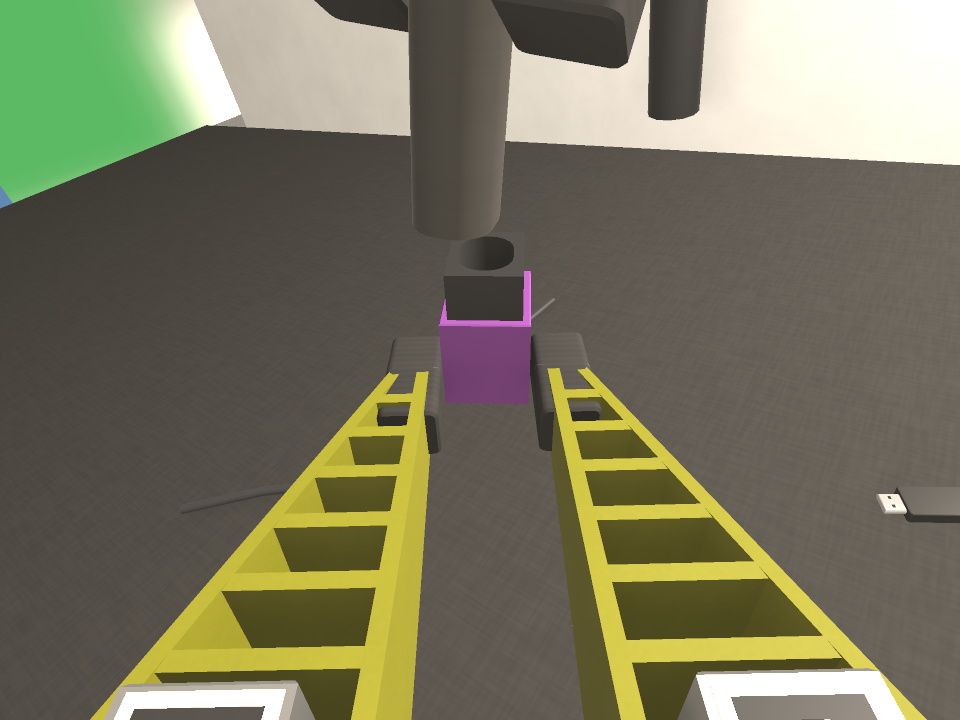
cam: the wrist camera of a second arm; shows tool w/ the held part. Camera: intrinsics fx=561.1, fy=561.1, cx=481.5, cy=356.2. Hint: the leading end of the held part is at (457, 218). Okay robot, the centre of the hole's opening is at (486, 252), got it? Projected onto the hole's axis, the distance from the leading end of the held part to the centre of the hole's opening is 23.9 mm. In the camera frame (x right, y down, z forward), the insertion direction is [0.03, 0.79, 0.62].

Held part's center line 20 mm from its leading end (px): (463, 6)
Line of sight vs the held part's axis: 69°
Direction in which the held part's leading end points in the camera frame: [-0.05, 0.82, 0.57]
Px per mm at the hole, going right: 5.3
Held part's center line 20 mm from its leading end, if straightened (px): (444, 7)
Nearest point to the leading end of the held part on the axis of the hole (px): (482, 120)
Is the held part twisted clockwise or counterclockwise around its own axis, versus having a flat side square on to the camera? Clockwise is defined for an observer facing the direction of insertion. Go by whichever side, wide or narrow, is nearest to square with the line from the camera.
Clockwise
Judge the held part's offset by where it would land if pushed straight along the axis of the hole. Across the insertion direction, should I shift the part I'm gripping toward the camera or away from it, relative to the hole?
I should shift it away from the camera.
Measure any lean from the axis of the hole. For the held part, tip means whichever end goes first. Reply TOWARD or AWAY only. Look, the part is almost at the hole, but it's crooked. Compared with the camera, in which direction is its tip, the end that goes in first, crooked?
TOWARD
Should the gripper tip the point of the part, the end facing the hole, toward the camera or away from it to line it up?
Away from it
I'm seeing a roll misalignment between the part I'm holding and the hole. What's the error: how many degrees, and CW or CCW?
11° CW
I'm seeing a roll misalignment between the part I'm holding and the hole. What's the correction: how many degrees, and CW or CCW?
11° CCW
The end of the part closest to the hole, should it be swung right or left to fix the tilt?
It should be swung right.
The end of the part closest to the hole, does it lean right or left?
It leans left.
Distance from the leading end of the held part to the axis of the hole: 37.5 mm
